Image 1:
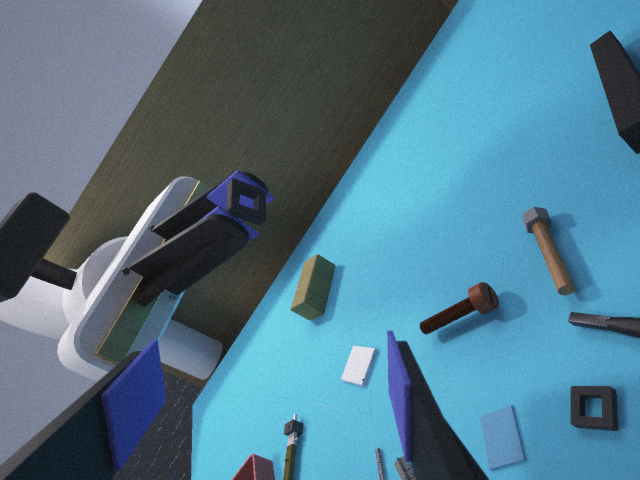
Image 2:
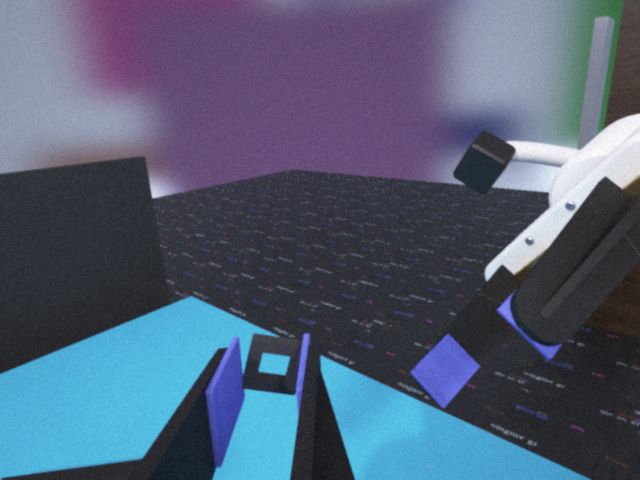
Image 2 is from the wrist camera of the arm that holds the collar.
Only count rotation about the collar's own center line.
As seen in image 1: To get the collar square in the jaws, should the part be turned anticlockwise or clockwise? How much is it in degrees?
18 degrees clockwise
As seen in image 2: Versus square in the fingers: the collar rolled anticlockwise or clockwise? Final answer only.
clockwise
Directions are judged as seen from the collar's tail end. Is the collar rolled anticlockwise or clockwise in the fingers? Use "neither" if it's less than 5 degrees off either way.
clockwise
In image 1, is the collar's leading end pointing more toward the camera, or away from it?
toward
